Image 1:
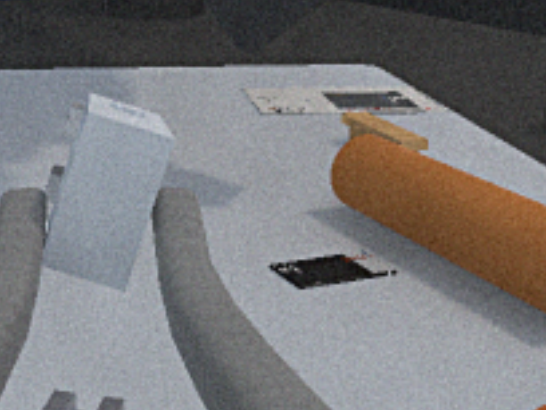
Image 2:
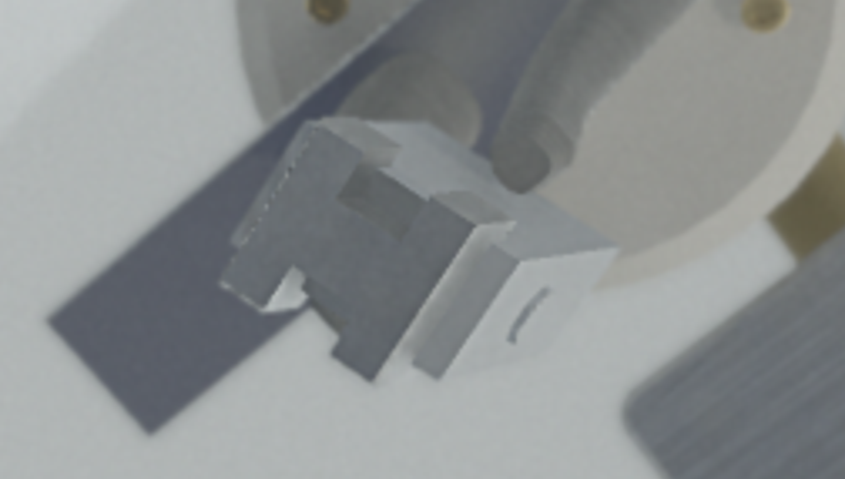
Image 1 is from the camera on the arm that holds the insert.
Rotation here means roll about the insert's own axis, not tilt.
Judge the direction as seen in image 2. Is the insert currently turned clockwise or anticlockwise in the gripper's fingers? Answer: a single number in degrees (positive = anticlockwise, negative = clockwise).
18
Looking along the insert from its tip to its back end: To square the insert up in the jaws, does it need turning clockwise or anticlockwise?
clockwise
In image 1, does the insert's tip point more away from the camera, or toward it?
away
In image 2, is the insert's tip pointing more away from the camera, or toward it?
toward
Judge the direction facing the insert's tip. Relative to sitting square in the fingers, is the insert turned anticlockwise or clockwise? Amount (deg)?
anticlockwise, 18°
